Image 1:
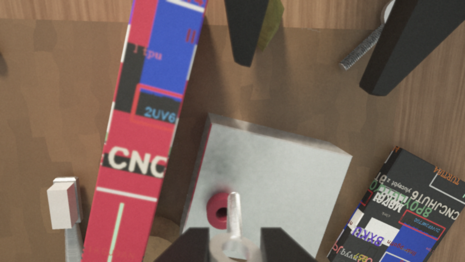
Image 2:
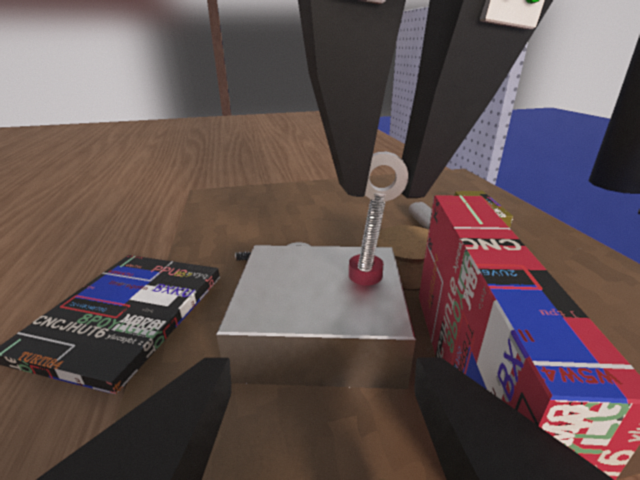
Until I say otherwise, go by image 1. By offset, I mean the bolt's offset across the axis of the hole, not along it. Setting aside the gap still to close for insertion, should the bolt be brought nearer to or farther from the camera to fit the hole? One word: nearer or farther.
farther

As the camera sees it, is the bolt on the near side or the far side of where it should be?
the near side

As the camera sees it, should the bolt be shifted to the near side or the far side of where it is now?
the far side

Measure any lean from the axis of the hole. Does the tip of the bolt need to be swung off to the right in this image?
No.

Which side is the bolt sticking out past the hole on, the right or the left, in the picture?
right

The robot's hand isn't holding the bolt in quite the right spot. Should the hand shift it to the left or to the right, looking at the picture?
It should shift it to the left.
